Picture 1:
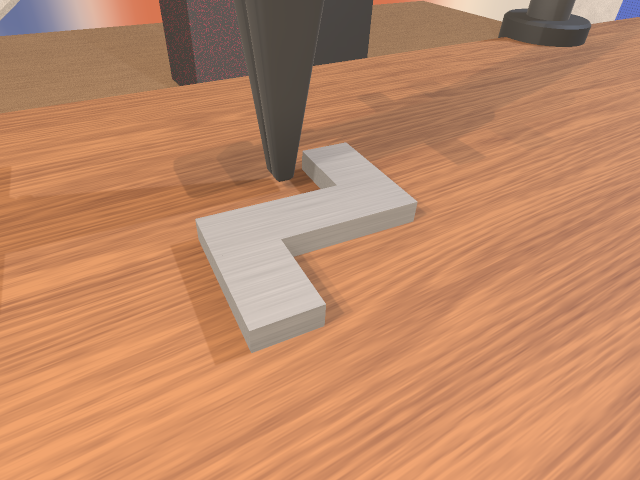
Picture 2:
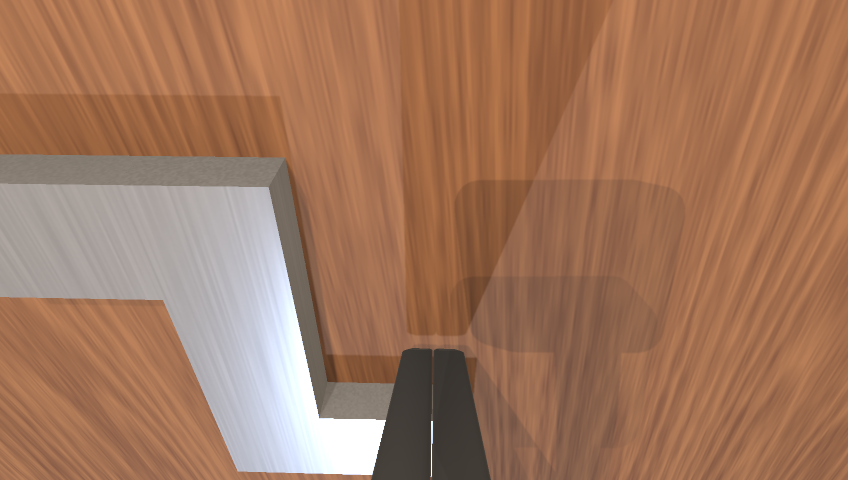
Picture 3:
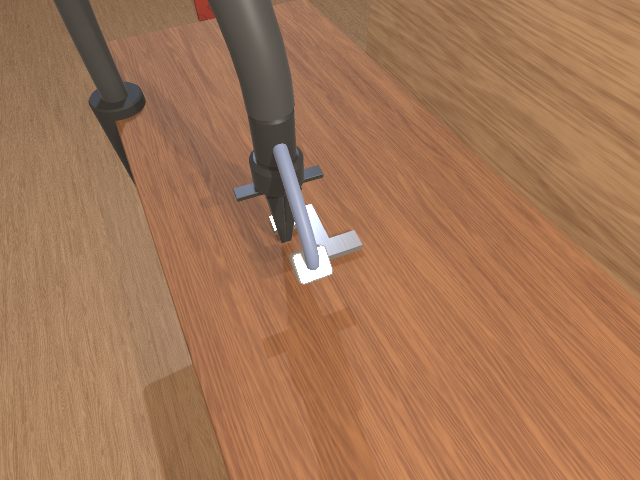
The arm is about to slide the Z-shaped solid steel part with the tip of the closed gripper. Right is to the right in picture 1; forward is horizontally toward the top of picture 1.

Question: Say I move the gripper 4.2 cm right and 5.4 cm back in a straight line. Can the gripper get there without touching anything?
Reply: No
